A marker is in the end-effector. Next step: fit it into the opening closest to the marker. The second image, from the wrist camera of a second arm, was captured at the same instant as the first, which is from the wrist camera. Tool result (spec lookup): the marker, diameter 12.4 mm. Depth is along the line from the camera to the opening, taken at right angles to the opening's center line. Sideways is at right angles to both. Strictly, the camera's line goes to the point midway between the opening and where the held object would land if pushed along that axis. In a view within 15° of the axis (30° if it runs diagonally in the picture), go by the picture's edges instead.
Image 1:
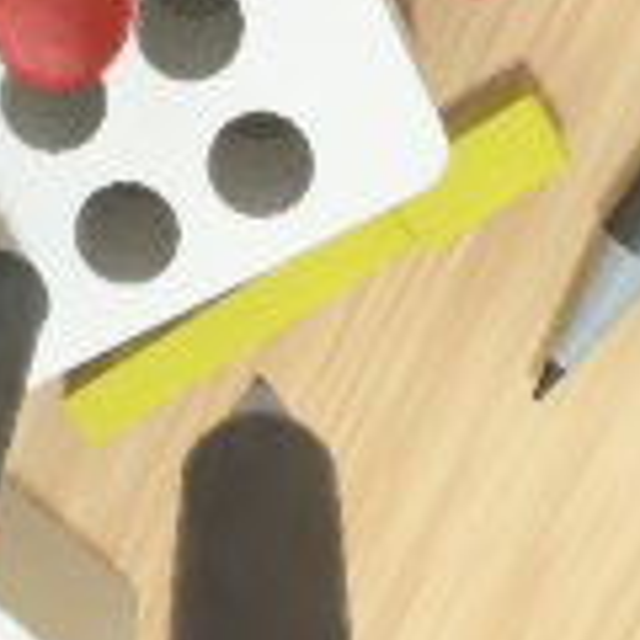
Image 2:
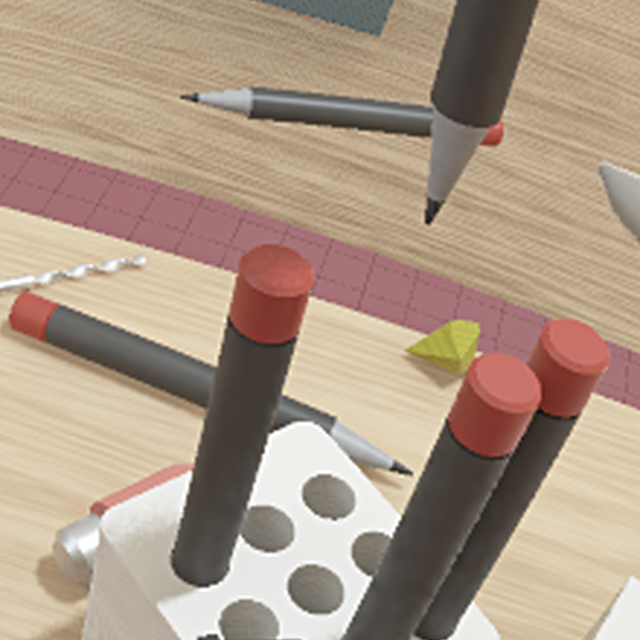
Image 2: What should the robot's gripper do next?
It's lined up and straight, so push it straight in.
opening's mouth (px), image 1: [260, 165]
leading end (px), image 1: [259, 381]
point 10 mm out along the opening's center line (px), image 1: [260, 185]
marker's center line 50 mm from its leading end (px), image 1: [259, 615]
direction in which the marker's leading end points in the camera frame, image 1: [0.00, -0.45, 0.89]
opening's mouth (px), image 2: [328, 496]
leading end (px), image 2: [427, 222]
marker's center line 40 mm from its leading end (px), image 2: [487, 32]
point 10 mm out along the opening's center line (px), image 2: [339, 469]
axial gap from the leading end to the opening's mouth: 80.3 mm
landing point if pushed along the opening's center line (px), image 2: [328, 497]
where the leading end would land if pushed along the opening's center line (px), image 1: [259, 164]

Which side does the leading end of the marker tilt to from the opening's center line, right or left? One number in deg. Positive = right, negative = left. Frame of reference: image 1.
0
